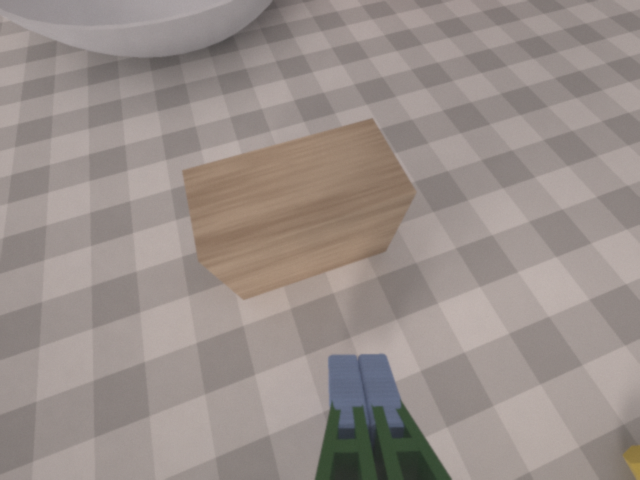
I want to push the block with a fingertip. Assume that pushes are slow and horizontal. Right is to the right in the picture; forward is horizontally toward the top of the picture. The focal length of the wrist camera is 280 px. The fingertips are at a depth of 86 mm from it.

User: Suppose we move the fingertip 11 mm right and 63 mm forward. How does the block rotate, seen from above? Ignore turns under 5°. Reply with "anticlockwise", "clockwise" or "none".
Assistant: anticlockwise
